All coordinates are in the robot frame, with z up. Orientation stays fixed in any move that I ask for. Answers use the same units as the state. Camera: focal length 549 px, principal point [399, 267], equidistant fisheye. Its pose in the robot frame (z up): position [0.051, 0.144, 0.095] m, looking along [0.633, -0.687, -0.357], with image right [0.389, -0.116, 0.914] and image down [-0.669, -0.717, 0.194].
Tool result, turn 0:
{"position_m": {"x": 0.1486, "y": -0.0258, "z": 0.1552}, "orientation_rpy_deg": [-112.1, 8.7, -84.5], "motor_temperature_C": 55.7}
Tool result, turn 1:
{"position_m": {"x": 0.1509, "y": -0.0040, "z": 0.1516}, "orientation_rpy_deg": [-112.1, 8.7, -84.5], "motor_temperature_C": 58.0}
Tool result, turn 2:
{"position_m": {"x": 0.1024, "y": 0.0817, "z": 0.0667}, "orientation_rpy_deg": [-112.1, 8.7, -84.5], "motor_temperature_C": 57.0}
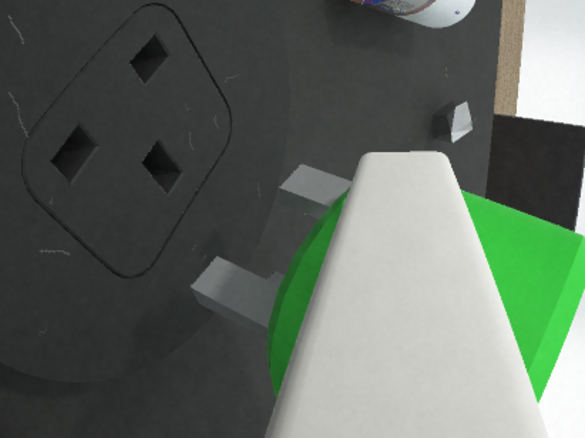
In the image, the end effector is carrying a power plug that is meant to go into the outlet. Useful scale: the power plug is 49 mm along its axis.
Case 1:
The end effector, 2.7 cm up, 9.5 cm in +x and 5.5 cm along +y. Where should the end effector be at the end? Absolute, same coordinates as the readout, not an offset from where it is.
{"x": 0.1974, "y": 0.1367, "z": 0.0937}
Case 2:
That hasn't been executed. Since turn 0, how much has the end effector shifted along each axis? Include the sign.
{"x": -0.0462, "y": 0.1075, "z": -0.0885}
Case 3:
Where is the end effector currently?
{"x": 0.1024, "y": 0.0817, "z": 0.0667}
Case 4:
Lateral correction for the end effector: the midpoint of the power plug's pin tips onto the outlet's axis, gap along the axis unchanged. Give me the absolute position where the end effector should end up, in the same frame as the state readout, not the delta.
{"x": 0.1063, "y": 0.1021, "z": 0.0667}
